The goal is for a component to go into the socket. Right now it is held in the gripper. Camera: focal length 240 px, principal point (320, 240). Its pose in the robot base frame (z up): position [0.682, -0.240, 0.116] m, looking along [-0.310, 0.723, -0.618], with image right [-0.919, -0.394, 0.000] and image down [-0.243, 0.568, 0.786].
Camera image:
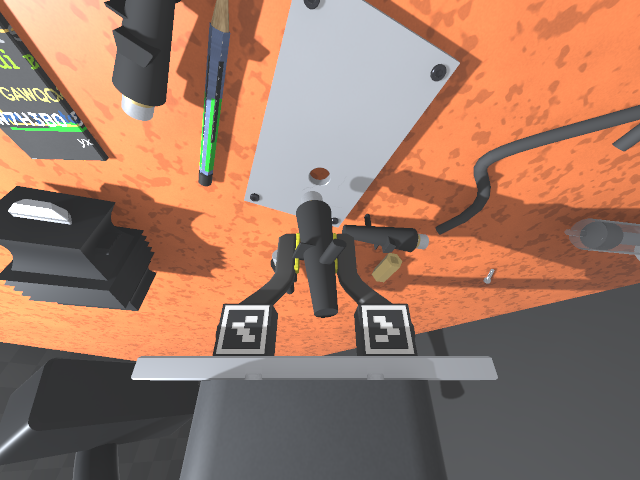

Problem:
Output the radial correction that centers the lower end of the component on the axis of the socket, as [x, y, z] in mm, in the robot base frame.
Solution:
[-4.2, 0.0, 0.0]
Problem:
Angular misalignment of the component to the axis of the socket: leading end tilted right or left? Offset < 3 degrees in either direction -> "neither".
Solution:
Left
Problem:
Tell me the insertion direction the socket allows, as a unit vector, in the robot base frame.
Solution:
[0.00, 0.00, -1.00]
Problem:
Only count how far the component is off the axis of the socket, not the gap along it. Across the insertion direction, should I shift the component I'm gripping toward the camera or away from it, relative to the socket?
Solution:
I should shift it away from the camera.
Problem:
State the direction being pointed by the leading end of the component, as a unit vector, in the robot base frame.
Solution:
[0.10, 0.04, -0.99]
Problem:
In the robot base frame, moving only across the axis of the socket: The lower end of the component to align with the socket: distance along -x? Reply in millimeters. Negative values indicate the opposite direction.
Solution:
4.2
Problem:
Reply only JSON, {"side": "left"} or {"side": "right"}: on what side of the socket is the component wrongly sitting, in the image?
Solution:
{"side": "left"}
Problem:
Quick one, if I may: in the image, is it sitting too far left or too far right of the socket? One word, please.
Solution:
left
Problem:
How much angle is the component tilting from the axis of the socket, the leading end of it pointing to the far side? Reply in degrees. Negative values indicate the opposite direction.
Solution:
0.0
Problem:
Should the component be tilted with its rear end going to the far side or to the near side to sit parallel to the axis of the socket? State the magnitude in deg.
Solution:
0.0 degrees
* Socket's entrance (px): (319, 177)
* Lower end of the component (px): (311, 198)
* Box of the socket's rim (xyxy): [309, 168, 330, 185]
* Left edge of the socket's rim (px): (309, 176)
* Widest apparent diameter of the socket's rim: 21 px
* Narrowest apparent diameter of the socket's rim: 18 px
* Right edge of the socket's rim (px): (330, 177)
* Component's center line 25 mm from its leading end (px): (316, 239)
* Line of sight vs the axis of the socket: 37.2 degrees
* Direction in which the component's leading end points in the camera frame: [-0.11, -0.78, 0.61]
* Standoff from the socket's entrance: 18.9 mm
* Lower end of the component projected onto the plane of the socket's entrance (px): (312, 174)
